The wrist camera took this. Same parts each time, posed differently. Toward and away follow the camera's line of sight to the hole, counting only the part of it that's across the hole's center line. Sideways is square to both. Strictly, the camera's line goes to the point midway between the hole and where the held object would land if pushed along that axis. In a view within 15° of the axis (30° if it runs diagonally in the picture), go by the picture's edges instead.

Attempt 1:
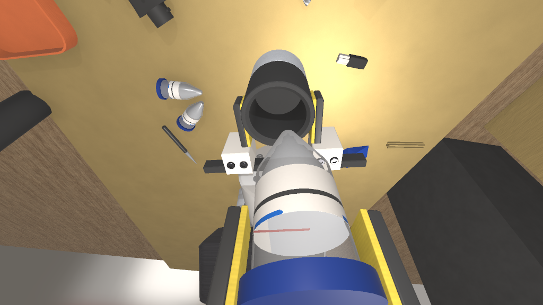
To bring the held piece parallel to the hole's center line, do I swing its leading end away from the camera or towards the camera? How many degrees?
away, 2°
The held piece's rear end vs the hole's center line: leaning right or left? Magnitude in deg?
right, 3°
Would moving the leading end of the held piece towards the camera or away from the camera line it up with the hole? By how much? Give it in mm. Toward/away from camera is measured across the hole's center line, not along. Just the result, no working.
towards, 2.9 mm

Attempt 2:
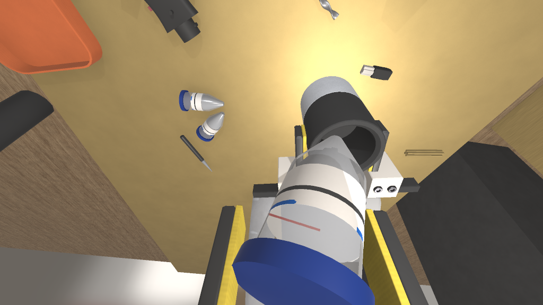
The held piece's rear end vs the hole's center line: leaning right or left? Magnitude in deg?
left, 18°
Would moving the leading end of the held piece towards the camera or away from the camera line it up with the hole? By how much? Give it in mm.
away, 11.7 mm

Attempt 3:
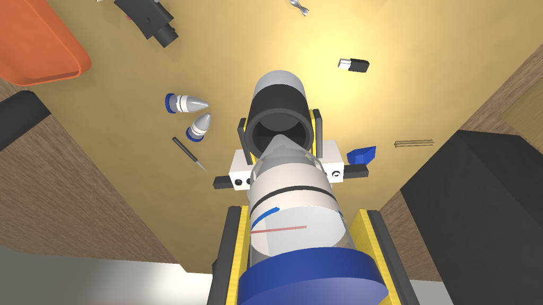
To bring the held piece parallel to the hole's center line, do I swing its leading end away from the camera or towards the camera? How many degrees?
towards, 2°
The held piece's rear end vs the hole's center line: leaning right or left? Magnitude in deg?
right, 6°
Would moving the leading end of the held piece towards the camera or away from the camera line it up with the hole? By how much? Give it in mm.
away, 7.0 mm

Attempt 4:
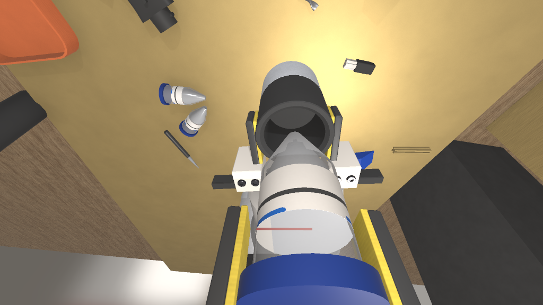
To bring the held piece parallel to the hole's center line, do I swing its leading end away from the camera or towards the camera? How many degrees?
0°
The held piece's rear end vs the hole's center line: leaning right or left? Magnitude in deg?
0°
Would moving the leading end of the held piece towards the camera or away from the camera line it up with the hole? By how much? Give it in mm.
0.0 mm

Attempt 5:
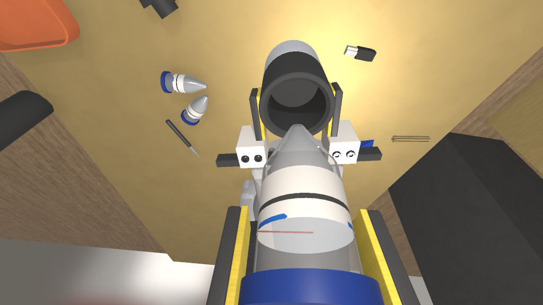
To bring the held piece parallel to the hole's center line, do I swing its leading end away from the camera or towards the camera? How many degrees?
away, 5°
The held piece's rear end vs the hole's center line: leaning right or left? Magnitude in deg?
left, 2°
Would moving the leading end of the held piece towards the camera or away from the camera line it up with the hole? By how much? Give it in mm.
towards, 2.6 mm

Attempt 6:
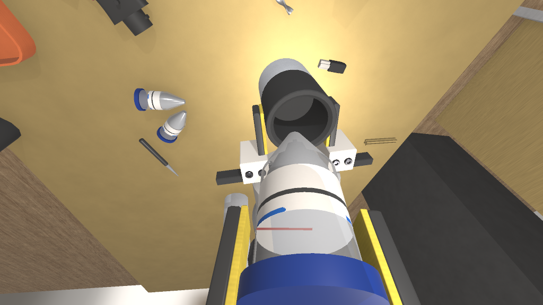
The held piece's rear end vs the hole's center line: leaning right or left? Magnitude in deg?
left, 8°
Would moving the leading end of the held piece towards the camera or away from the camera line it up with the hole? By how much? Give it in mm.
away, 2.8 mm

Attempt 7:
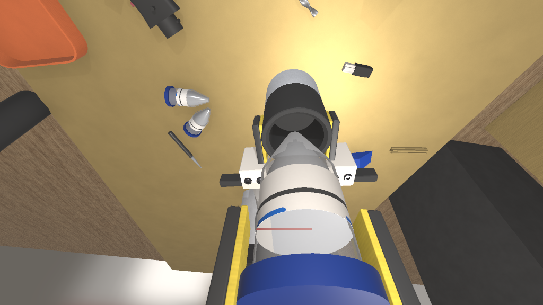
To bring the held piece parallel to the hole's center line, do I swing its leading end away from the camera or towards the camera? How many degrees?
0°
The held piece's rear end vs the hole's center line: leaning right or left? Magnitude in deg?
0°
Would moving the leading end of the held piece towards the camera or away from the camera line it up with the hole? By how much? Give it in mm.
away, 7.7 mm

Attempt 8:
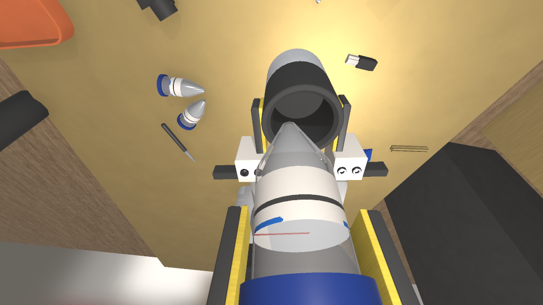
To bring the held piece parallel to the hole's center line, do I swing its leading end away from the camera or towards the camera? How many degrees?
away, 8°
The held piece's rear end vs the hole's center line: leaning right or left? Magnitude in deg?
right, 1°
